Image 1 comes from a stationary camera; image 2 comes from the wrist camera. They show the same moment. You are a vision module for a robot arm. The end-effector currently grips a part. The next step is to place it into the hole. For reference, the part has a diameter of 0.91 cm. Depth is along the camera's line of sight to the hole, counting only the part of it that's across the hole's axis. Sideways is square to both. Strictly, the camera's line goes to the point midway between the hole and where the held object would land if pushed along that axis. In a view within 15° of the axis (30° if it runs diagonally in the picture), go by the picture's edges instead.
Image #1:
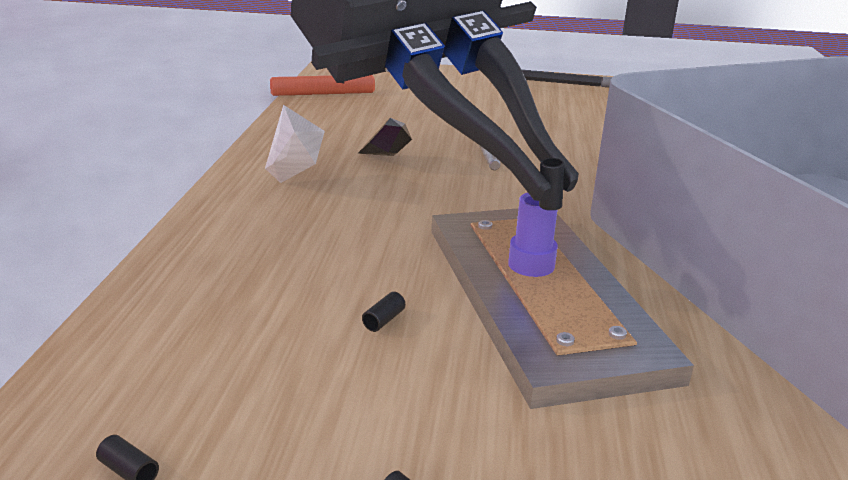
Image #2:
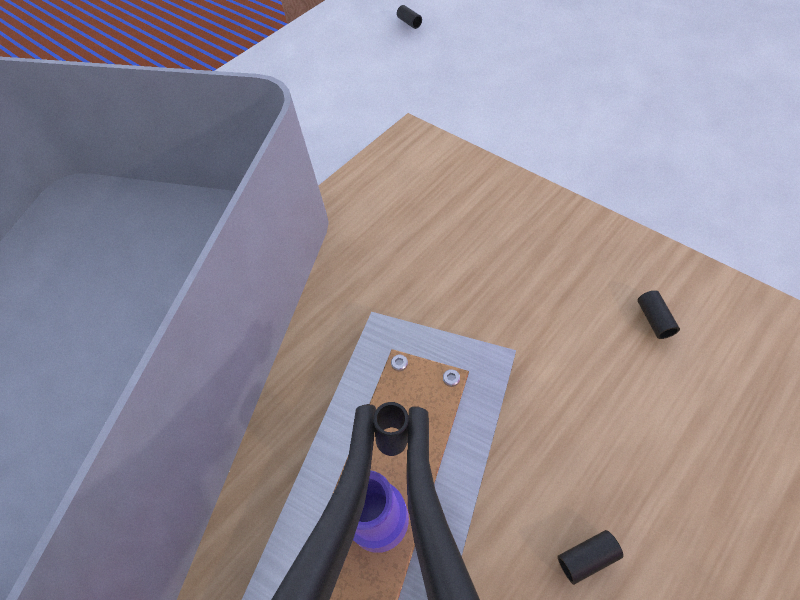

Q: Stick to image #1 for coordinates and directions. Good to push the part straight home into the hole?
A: Not yet. Tilt the part's tail end 4° right and 3° farther from the camera, pivoting on its lower end. Shift the part 4.9 mm left and 16.2 mm farther from the camera. Then slide it straight in.

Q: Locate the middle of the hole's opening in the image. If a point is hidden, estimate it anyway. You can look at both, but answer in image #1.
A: (539,199)

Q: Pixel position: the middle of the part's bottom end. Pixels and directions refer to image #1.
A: (550,205)

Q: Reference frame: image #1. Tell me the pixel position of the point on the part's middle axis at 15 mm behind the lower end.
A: (552,170)

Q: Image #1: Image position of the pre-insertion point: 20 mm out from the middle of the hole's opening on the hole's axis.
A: (544,154)

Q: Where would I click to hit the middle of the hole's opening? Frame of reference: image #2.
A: (365,498)

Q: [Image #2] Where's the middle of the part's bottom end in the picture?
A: (391,439)

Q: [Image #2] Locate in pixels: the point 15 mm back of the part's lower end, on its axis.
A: (391,422)

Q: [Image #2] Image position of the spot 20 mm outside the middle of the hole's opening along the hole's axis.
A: (353,481)

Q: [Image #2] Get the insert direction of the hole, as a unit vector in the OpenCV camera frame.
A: [0.09, 0.54, 0.83]

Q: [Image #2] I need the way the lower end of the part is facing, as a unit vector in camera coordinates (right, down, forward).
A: [-0.01, 0.54, 0.84]

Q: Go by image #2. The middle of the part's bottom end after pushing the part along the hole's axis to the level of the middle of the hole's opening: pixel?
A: (393,445)

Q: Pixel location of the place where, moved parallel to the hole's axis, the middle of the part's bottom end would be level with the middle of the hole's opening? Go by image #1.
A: (549,217)
